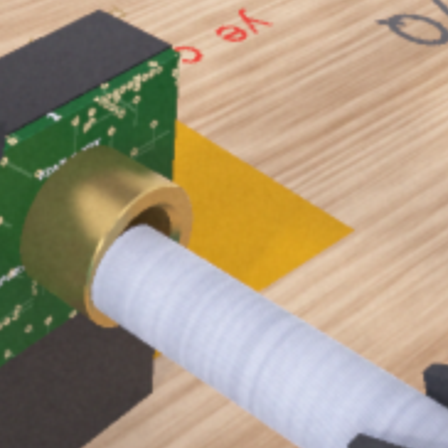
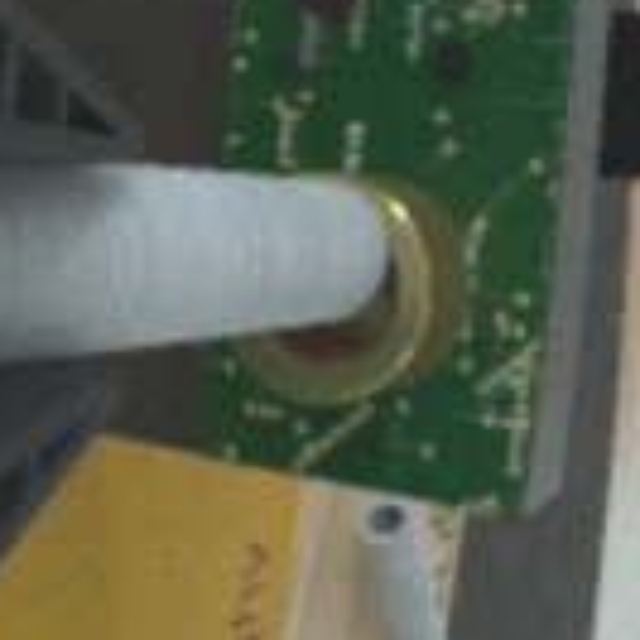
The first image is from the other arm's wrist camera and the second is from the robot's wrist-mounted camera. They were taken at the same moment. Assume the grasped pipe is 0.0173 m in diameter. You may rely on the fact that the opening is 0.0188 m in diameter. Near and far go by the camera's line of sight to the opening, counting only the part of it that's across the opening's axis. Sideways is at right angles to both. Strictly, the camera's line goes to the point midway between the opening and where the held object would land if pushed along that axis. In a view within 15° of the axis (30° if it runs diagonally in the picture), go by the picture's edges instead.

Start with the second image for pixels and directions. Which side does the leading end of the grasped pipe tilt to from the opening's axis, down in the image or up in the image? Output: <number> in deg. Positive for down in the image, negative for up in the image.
0
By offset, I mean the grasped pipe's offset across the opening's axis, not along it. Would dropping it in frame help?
Yes
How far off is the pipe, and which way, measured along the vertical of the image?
4.5 mm toward the top
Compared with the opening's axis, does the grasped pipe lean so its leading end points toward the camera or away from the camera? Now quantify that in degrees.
0 degrees
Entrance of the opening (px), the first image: [142, 256]
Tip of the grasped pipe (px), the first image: [125, 269]
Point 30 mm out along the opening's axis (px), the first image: [274, 340]
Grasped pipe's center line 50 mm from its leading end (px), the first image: [360, 420]
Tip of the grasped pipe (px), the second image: [321, 251]
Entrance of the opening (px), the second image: [319, 287]
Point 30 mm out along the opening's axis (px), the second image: [199, 297]
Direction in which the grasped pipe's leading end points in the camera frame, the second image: [0.48, 0.00, 0.88]
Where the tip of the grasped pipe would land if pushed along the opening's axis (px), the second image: [322, 251]
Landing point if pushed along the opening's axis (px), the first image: [125, 268]
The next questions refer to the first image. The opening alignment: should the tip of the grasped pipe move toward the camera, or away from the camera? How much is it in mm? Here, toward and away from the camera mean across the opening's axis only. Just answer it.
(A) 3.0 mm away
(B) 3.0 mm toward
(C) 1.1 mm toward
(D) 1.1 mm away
A
